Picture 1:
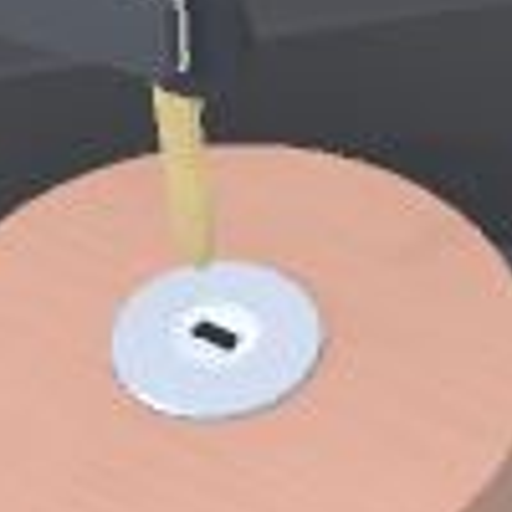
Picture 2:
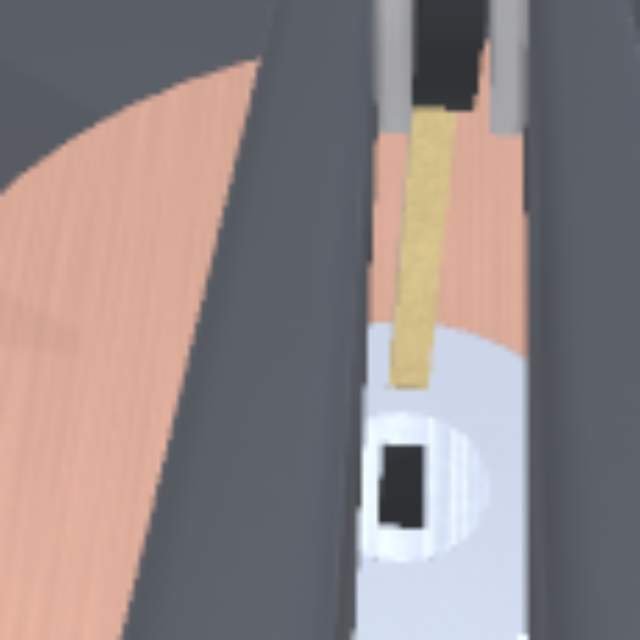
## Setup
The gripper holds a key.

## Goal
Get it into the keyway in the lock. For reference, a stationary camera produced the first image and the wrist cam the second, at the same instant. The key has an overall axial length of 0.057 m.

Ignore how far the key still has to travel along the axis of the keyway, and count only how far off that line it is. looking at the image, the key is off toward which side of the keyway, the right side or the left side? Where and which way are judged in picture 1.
the left side
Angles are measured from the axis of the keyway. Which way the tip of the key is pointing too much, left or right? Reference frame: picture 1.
It points too much to the right.
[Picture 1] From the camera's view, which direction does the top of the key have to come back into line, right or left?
Right
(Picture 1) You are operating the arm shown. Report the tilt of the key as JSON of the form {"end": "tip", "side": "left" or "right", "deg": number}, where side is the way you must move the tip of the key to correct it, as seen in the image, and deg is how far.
{"end": "tip", "side": "left", "deg": 2.0}
